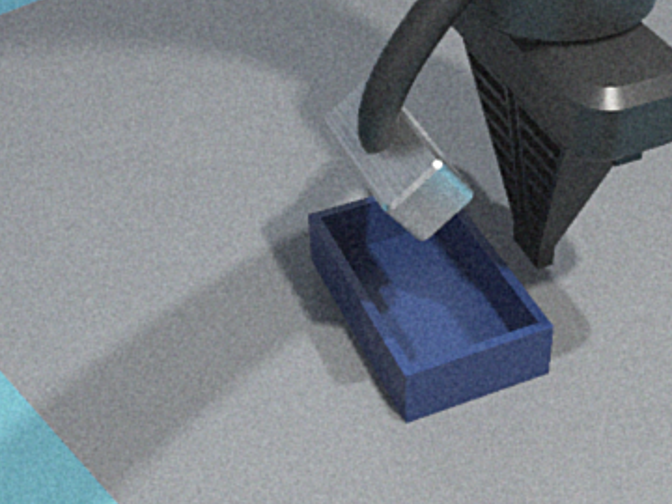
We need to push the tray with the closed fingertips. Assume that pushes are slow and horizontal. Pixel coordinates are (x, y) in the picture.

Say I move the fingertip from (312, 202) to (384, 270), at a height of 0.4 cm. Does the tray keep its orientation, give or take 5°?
Yes
